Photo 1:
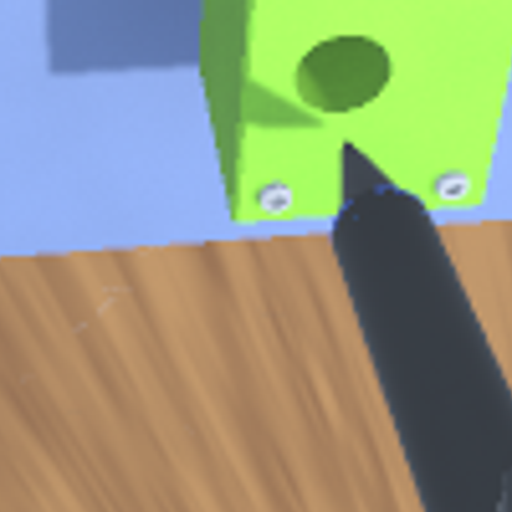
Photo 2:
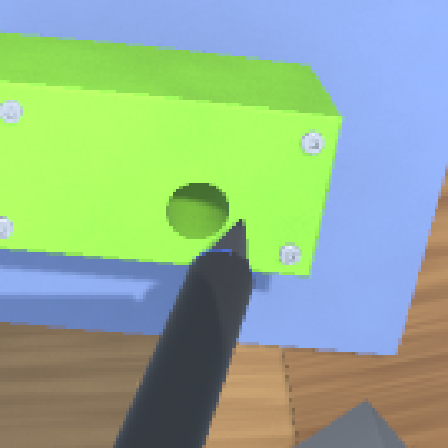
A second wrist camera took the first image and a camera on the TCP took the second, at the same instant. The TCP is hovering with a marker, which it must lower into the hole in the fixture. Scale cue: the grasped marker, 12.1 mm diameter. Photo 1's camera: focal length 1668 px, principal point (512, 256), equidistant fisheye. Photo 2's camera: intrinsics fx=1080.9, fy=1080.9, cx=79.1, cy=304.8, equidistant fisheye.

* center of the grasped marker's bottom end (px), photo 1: (346, 144)
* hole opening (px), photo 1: (342, 74)
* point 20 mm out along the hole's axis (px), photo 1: (375, 179)
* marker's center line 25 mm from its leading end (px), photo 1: (383, 236)
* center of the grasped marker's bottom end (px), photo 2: (241, 221)
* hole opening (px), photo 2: (197, 211)
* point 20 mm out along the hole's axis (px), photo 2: (207, 256)
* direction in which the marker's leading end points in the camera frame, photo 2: [0.28, -0.49, 0.82]
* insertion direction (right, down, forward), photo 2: [0.01, -0.50, 0.87]
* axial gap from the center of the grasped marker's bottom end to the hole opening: 0.41 cm
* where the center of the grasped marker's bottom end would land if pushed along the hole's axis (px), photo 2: (238, 212)
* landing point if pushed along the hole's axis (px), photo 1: (340, 123)
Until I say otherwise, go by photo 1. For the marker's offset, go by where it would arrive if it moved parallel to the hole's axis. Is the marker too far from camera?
Yes
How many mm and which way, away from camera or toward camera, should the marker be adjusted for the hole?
8.1 mm toward the camera.
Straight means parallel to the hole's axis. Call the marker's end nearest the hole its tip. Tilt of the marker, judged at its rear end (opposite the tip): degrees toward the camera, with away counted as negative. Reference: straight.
16°
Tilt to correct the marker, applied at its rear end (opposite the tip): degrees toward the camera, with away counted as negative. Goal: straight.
-16°
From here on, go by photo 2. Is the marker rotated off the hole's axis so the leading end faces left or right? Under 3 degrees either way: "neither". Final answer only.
right
